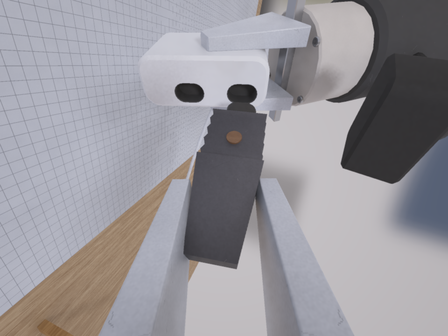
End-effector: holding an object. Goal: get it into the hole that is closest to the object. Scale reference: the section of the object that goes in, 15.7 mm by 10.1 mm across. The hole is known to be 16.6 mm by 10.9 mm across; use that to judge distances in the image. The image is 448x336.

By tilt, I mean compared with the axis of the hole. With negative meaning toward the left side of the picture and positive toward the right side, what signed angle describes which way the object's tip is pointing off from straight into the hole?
+7°
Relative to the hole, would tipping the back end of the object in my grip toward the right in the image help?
Yes
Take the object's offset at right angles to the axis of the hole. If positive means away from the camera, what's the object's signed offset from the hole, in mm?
+2 mm
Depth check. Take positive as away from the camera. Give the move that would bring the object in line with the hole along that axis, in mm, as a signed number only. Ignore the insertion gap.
-2
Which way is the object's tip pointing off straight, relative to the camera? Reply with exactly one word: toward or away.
toward
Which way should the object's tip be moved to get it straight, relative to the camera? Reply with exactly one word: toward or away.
away
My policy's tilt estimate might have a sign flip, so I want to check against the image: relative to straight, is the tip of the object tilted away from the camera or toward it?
The tip is tilted toward the camera.
